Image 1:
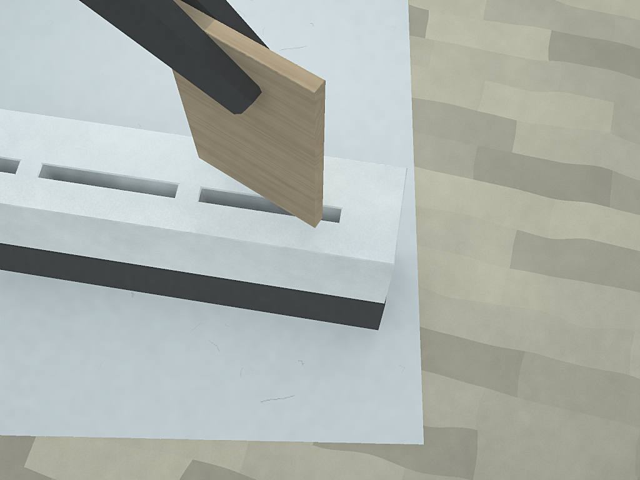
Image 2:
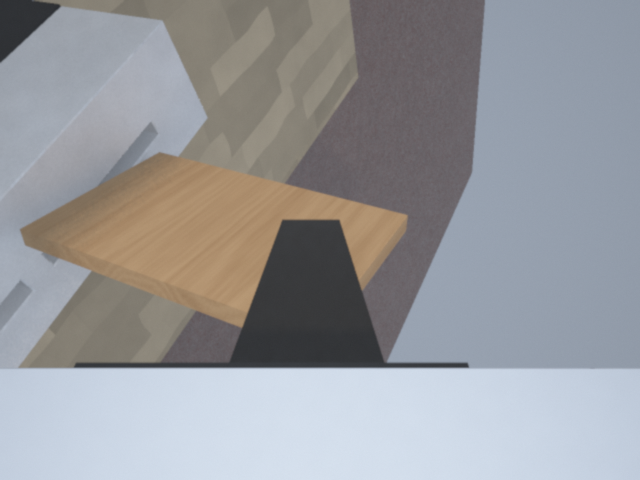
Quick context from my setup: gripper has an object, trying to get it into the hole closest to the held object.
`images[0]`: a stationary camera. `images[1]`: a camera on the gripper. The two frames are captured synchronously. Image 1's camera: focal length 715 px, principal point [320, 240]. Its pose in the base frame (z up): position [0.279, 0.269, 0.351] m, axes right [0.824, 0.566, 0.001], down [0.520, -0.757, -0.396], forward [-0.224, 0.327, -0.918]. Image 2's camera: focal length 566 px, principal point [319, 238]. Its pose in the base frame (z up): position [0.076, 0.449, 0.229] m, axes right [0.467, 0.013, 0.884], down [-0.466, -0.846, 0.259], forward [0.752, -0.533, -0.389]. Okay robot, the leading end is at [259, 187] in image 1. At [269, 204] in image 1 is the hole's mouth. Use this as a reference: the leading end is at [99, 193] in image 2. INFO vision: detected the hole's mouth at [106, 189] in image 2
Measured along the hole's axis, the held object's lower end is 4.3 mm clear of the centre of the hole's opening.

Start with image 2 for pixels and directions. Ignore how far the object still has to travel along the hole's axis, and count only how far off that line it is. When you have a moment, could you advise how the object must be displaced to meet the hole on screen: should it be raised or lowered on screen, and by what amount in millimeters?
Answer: Raised, 2.0 mm
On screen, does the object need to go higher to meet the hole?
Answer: Yes
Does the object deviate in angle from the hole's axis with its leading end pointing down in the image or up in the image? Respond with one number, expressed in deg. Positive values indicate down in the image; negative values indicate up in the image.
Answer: 0.2
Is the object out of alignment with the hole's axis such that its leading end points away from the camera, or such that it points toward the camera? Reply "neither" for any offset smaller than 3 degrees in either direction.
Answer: neither
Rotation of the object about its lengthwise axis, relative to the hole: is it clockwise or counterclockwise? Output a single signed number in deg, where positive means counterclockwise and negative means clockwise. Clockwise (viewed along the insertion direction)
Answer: -24.0
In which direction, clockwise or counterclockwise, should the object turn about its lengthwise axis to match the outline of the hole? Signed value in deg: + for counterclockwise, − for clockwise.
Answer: 24.0
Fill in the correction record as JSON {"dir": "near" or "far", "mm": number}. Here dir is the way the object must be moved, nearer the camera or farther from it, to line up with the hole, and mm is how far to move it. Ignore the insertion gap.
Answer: {"dir": "far", "mm": 6.7}
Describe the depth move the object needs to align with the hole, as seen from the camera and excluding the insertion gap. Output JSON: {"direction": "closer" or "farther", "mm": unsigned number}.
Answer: {"direction": "farther", "mm": 6.7}
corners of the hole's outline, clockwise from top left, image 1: [201, 187], [341, 208], [339, 222], [198, 201]
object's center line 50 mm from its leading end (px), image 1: [248, 119]
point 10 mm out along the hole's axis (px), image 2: [129, 196]
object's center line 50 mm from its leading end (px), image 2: [231, 233]
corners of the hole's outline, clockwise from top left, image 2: [152, 121], [159, 134], [54, 264], [43, 253]
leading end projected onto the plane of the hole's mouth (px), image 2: [89, 190]
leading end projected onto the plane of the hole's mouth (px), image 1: [260, 192]
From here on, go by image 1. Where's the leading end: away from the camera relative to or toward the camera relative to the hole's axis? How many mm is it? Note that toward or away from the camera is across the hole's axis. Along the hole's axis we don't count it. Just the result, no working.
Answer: away, 6.3 mm
